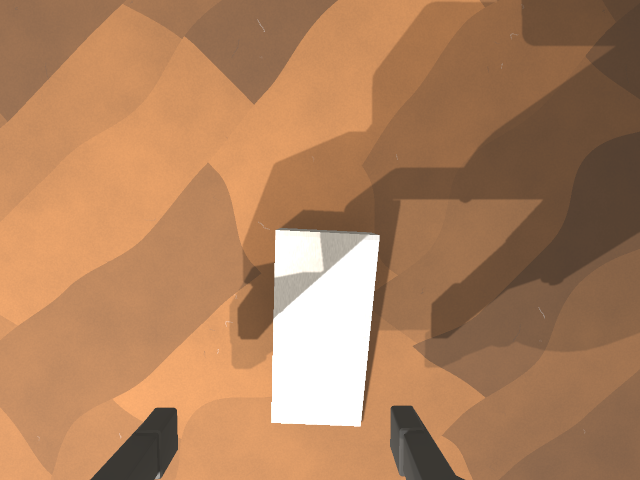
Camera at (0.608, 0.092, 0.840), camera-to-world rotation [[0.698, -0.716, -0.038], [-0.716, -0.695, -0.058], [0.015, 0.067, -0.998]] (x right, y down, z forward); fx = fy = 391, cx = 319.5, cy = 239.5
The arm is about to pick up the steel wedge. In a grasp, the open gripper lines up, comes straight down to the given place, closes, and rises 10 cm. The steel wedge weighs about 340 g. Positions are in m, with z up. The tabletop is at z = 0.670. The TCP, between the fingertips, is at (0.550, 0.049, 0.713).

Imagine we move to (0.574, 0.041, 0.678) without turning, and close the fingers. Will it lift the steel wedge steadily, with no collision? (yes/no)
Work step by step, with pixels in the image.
Open fingertips: (260, 355) and (427, 354)
Their height above the table: 0.008 m
Way in: clear.
The fingers overlap it by 0.004 m from their tips.
Width at the pads: 0.040 m
Once gripped, the pads press on it about 15° from head-on.
Weight: about 340 g
Center of mass: (322, 306), 0.020 m horizontally from the middle of where it's gripped
The pads can hold that.
Answer: yes

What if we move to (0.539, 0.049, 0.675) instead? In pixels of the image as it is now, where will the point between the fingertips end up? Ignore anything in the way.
(274, 396)

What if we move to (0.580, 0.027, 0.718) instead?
(396, 415)

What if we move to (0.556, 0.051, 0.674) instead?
(296, 364)

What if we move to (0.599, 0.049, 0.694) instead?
(379, 308)

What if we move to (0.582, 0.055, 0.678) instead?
(333, 318)

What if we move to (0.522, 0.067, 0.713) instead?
(186, 448)
